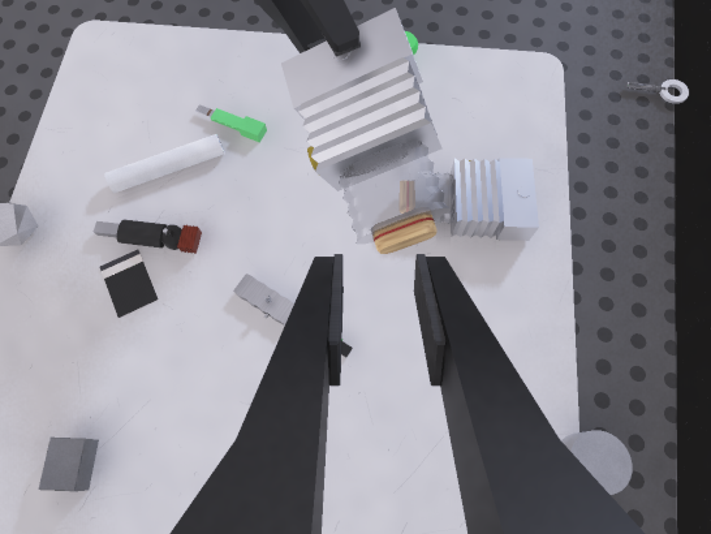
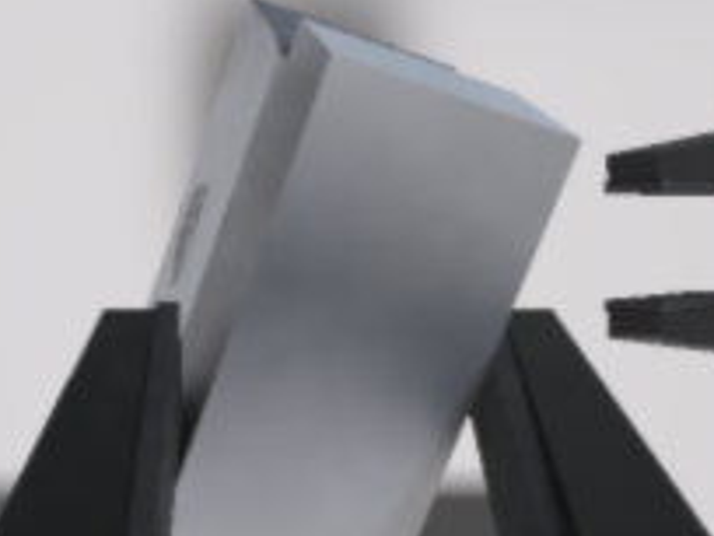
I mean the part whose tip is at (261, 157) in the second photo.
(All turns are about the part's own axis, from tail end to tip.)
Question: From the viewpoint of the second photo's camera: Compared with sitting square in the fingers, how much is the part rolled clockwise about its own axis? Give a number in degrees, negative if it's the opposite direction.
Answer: 19.2
